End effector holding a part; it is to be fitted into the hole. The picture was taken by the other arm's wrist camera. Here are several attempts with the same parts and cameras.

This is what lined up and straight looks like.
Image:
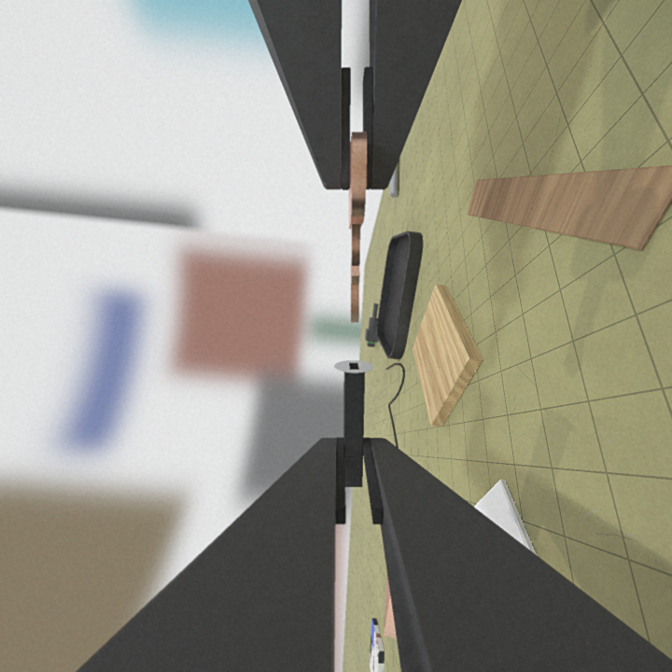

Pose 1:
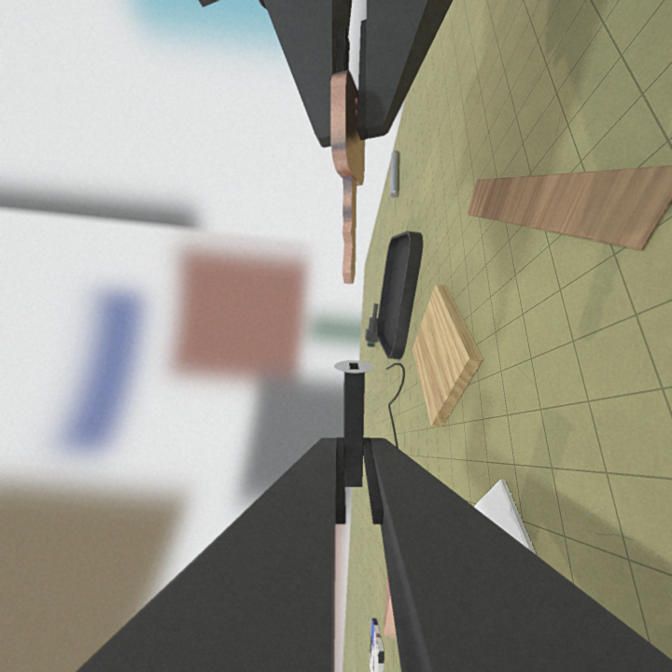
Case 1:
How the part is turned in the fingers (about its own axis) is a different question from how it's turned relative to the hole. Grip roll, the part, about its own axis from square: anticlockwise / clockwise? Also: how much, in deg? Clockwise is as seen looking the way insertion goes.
0 degrees
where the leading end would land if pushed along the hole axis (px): (348, 367)
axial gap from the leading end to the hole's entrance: 24.7 mm

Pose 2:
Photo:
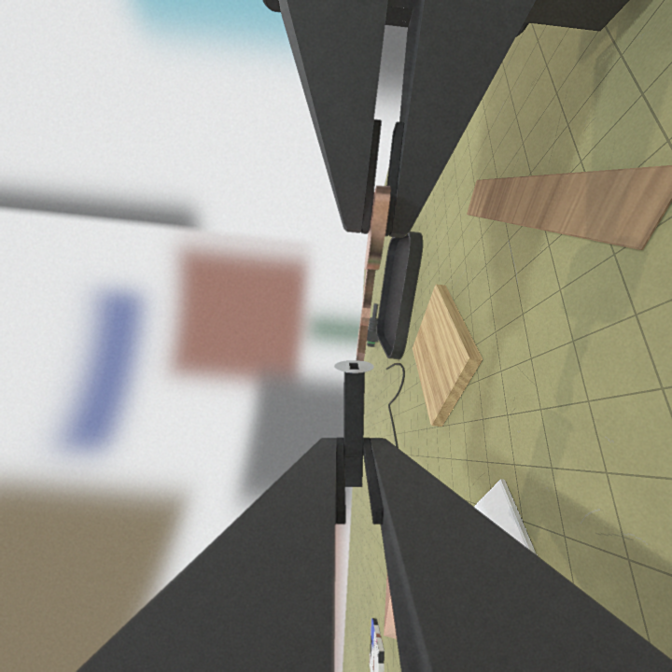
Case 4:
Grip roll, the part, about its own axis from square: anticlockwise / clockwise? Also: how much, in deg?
3 degrees clockwise
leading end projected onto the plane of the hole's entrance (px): (359, 366)
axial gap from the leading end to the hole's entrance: 2.0 mm

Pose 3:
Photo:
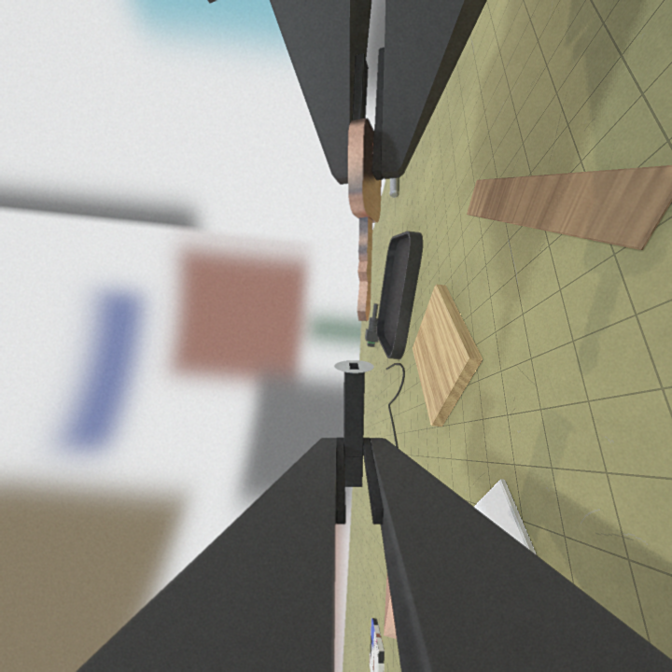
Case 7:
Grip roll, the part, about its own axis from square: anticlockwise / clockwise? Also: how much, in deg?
0 degrees
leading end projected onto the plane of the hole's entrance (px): (362, 370)
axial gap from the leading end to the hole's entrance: 14.6 mm

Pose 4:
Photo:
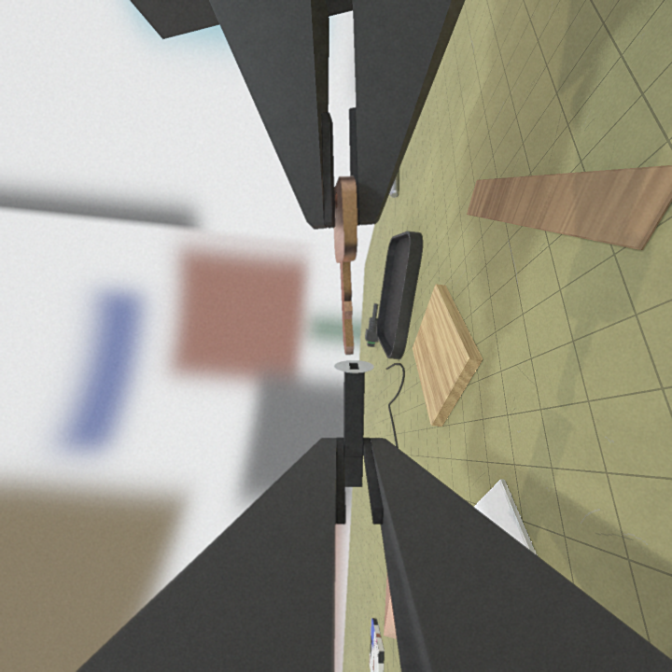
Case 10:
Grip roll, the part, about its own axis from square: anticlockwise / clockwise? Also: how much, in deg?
18 degrees anticlockwise
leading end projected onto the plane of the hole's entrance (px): (348, 366)
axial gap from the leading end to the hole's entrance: 3.9 mm
